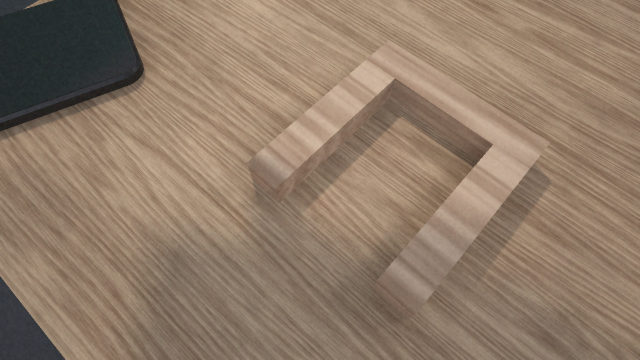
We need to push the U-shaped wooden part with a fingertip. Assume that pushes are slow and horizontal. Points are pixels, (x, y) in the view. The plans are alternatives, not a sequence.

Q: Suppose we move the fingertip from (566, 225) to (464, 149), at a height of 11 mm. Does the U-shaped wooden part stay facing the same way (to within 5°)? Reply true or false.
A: false

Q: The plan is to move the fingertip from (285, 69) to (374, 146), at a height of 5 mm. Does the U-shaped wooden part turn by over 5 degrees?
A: Yes.

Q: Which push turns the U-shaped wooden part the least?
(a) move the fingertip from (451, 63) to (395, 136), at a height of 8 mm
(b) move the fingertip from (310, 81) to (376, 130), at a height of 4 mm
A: (b)

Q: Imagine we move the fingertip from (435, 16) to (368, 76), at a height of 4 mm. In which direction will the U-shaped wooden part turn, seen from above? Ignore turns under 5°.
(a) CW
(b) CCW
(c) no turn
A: b

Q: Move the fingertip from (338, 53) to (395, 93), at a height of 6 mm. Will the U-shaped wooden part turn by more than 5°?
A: Yes

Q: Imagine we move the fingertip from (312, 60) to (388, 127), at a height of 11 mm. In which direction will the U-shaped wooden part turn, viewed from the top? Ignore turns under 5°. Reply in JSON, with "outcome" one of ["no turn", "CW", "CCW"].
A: {"outcome": "no turn"}

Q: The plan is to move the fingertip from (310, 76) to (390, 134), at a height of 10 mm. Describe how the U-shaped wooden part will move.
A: It slides along with almost no turn.

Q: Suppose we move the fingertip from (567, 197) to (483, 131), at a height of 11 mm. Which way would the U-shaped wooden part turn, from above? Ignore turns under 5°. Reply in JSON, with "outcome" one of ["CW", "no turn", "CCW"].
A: {"outcome": "CCW"}

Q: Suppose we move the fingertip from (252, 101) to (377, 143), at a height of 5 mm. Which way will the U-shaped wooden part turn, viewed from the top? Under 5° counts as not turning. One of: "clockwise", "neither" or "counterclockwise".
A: neither

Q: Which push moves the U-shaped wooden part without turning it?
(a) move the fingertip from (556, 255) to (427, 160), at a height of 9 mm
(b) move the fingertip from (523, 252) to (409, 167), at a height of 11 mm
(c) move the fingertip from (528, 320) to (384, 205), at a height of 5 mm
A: (a)

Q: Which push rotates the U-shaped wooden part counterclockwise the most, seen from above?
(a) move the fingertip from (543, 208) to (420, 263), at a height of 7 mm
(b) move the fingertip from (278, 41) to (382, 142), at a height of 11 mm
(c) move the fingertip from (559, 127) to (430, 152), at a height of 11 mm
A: (b)
